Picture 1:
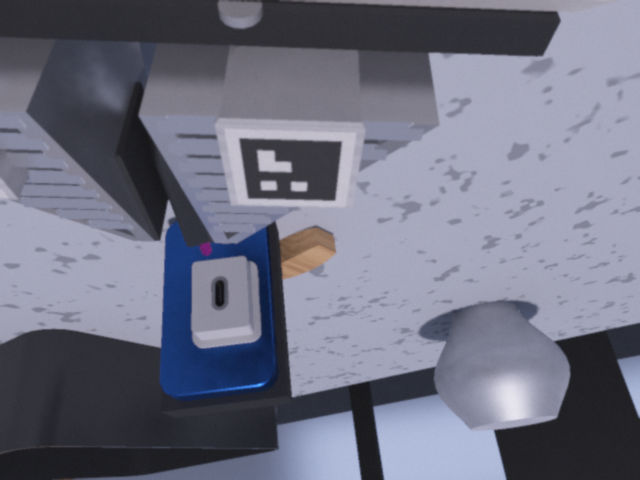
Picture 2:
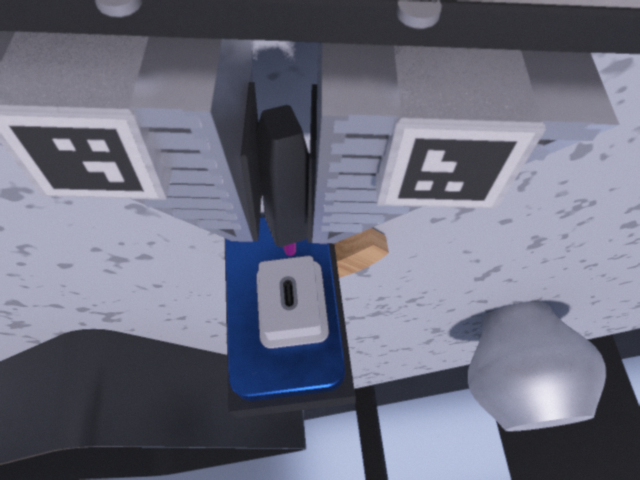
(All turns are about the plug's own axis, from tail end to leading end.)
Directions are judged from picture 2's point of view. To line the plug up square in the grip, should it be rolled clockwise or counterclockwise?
Clockwise
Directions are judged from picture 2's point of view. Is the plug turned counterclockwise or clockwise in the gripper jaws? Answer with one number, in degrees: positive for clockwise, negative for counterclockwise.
-21
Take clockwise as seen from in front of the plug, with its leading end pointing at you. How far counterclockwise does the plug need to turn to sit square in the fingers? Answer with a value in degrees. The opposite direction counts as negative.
+21
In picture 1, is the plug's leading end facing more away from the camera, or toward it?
Away
